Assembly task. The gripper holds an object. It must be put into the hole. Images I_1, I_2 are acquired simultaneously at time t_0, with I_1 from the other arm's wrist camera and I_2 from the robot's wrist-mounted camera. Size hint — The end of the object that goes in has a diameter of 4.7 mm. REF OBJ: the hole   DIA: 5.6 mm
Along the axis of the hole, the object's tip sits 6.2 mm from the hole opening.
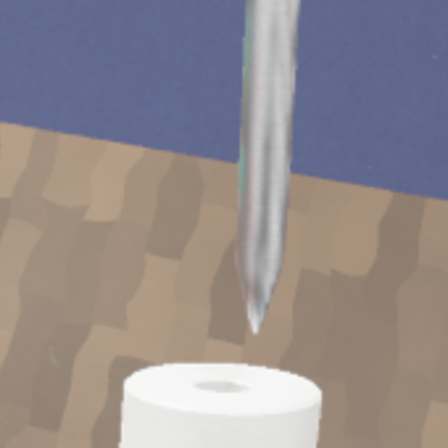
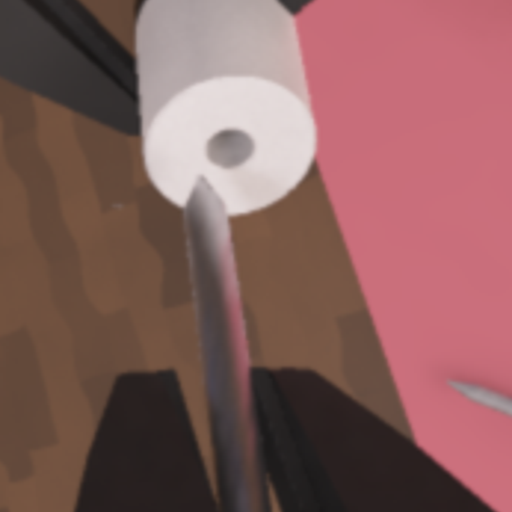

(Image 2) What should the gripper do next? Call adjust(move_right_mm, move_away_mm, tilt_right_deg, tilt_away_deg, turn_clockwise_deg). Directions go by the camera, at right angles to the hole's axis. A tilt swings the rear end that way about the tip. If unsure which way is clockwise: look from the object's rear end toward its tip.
adjust(3.7, 1.6, -1, 5, 0)

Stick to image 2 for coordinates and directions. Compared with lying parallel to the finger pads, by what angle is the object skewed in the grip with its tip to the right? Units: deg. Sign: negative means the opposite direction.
6
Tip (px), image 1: [256, 331]
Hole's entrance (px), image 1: [222, 385]
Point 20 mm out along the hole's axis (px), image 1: [240, 183]
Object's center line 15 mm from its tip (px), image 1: [263, 176]
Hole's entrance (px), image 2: [229, 150]
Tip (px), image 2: [200, 176]
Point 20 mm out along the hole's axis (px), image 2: [244, 260]
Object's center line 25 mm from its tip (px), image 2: [217, 307]
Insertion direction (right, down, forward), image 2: [0.06, -0.71, 0.70]
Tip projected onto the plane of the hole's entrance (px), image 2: [196, 144]
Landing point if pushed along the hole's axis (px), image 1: [250, 393]

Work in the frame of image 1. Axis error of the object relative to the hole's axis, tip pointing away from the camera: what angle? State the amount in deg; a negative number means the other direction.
4

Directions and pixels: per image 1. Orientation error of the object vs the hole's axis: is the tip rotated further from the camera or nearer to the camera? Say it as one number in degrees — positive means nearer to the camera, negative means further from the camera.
-4
